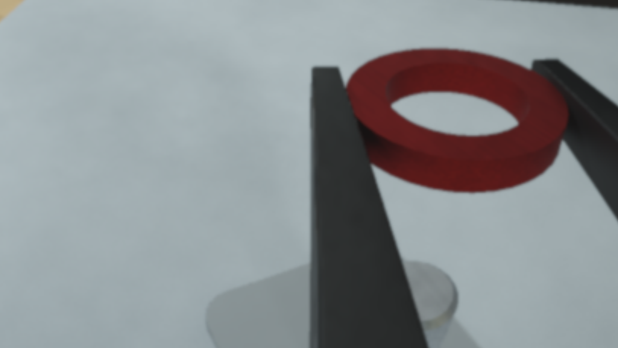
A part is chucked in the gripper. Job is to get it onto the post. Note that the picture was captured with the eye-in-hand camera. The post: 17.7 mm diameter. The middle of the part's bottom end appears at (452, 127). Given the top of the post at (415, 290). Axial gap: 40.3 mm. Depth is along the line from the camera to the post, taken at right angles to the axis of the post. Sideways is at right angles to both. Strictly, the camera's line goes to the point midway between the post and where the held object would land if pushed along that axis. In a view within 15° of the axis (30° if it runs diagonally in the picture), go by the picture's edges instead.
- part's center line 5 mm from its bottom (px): (457, 98)
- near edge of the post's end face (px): (406, 319)
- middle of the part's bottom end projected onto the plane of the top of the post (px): (410, 289)
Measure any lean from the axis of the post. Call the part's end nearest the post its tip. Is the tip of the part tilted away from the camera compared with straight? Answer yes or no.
no
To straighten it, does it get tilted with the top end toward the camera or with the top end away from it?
Top toward
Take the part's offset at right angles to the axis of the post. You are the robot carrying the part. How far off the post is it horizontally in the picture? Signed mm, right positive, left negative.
-1.0 mm
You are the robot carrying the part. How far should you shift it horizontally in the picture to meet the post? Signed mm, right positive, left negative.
+1.0 mm
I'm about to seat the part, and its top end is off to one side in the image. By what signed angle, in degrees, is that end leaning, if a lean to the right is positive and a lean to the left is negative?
-3°
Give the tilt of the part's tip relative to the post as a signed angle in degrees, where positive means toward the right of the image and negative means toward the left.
+3°
